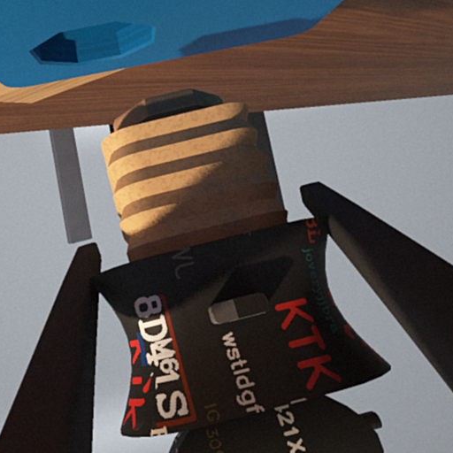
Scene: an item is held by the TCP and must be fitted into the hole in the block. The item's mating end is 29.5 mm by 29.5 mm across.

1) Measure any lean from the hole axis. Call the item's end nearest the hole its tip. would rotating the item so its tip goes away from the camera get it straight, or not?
no

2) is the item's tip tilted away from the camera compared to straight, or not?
yes

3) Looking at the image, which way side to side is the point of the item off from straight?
Left

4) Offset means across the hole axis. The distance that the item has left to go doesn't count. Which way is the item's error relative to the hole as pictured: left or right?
Right

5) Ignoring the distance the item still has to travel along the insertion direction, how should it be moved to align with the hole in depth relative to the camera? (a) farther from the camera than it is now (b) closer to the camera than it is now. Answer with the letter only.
b

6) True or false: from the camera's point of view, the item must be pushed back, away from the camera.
False

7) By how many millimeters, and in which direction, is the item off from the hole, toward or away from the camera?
6 mm away from the camera
